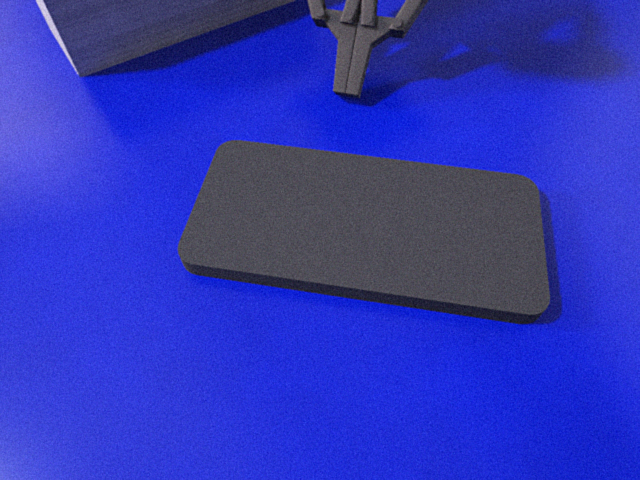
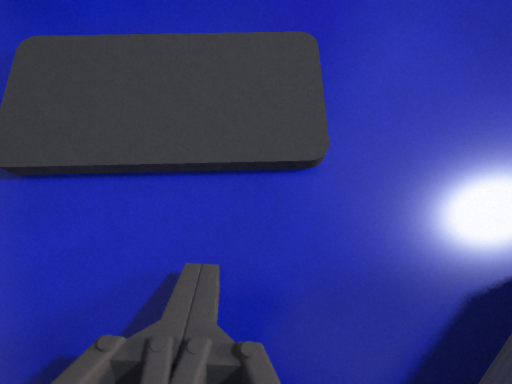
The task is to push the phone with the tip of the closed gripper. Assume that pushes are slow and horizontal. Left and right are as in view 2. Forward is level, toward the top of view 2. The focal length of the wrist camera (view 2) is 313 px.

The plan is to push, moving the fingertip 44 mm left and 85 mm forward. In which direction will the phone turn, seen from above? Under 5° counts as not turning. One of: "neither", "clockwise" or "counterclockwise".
clockwise
